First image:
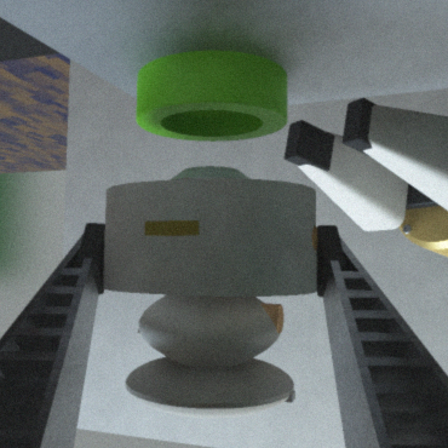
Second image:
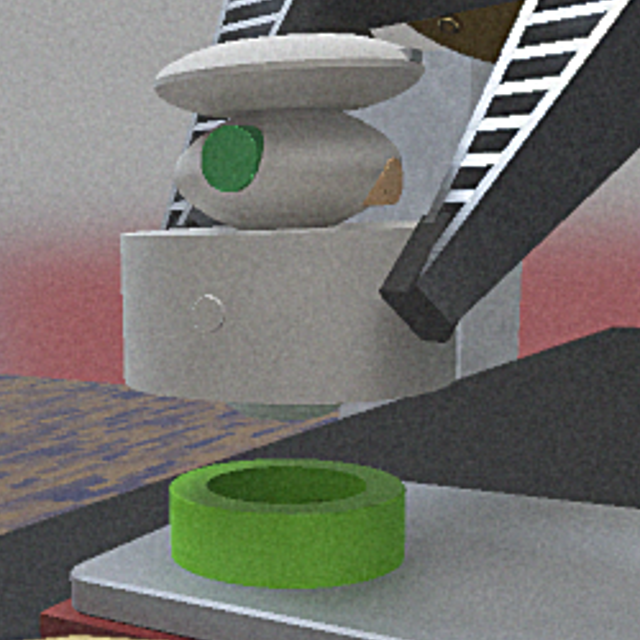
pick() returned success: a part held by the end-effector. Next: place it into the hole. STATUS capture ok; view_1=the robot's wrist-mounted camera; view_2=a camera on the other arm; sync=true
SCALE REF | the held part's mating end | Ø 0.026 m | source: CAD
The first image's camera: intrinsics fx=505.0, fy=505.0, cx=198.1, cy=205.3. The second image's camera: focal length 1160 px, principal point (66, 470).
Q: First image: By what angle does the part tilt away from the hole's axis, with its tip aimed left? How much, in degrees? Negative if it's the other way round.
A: 0
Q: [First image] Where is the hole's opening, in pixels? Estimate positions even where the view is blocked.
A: (211, 124)
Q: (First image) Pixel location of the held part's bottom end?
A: (211, 171)
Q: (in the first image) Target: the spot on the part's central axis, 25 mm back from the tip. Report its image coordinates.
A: (210, 259)
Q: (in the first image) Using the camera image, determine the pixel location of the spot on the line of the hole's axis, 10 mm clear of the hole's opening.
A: (211, 158)
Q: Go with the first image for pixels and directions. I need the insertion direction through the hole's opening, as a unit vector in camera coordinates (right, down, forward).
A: [0.01, -0.99, 0.10]
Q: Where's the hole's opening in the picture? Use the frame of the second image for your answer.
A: (285, 483)
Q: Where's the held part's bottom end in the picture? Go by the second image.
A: (285, 412)
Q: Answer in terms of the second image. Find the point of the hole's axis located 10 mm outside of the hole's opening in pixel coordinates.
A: (285, 431)
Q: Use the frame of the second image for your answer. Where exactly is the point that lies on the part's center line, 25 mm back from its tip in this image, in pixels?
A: (285, 274)
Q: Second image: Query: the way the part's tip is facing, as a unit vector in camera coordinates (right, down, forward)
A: [0.04, 0.97, 0.22]
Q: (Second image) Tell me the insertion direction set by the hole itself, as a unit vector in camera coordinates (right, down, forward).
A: [0.04, 0.97, 0.22]
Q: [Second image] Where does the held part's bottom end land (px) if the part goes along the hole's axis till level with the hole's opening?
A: (285, 483)
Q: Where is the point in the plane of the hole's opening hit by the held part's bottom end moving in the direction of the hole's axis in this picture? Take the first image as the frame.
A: (211, 124)
